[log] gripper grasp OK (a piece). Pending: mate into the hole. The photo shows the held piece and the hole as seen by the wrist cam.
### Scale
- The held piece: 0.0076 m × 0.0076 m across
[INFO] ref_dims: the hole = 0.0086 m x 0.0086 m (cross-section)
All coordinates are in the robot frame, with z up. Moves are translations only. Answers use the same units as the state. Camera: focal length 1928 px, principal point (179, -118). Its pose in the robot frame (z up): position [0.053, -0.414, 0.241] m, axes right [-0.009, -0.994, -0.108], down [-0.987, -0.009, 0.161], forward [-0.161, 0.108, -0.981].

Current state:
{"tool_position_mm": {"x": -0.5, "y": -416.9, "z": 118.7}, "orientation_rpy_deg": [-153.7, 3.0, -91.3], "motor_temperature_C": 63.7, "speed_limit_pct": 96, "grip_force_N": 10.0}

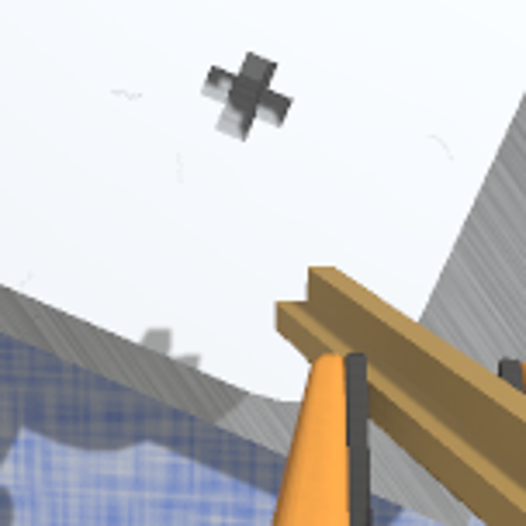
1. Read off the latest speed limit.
96%
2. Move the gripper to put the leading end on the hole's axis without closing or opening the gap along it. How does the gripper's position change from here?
{"x": 8.5, "y": 8.4, "z": 0.0}
